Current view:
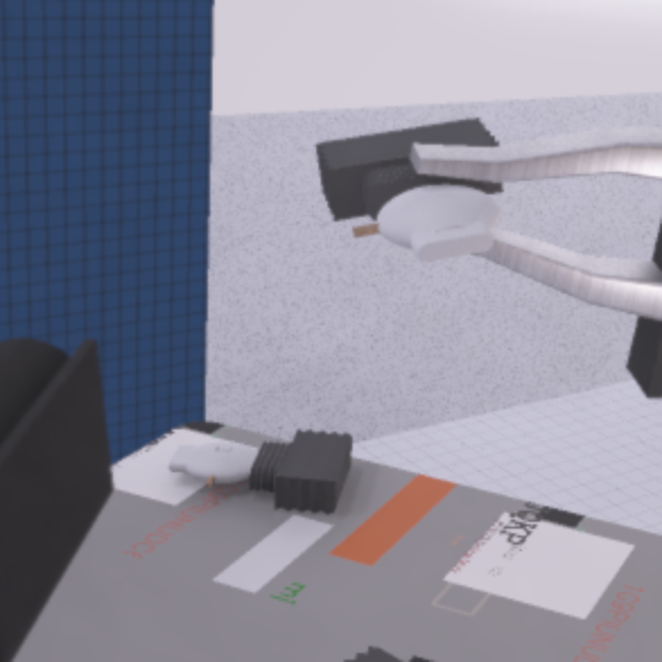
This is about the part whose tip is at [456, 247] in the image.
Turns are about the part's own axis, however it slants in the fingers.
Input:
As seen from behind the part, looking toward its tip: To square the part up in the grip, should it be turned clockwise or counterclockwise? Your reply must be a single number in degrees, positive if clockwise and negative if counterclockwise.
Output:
-16
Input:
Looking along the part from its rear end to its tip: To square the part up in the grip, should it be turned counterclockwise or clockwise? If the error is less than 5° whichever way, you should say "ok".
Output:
counterclockwise
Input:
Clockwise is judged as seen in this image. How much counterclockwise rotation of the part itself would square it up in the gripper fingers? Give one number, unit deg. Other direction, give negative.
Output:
-16
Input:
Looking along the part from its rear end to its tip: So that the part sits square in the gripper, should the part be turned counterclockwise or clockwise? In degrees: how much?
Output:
16° counterclockwise
